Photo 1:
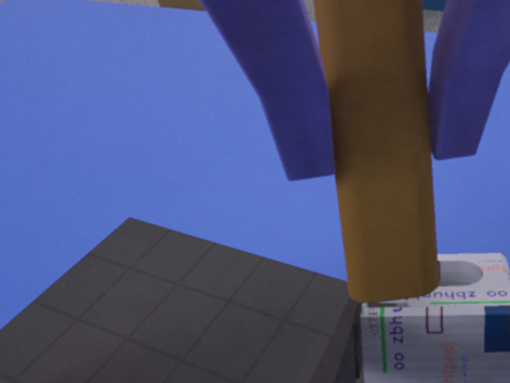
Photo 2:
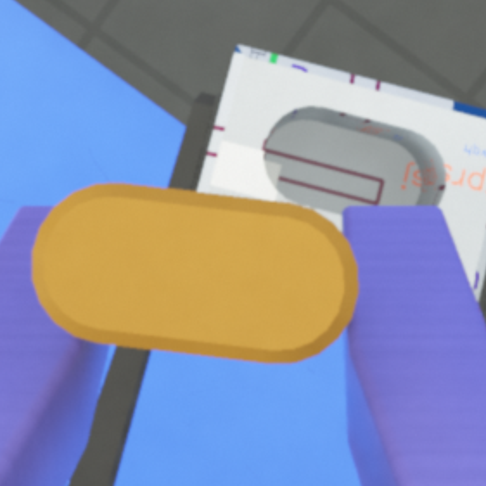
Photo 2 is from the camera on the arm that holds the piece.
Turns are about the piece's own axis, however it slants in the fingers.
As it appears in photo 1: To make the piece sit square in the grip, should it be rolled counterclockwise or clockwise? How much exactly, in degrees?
counterclockwise, 7°

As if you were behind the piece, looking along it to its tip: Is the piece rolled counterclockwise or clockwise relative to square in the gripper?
clockwise

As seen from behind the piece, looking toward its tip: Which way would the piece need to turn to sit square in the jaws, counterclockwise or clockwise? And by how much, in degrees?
counterclockwise, 7°
